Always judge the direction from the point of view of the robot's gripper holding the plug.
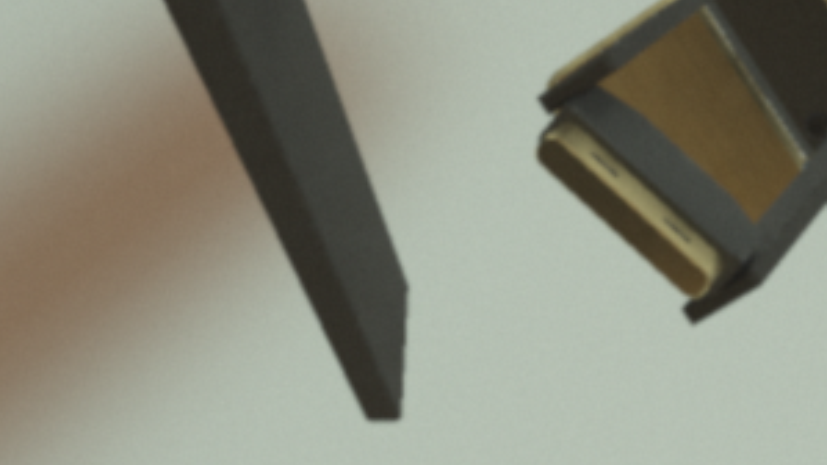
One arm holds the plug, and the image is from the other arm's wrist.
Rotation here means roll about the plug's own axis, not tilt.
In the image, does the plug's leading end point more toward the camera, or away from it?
Toward
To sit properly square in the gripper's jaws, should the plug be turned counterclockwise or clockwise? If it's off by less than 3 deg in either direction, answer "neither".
Counterclockwise
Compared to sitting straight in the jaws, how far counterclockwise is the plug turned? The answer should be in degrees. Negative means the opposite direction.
-15
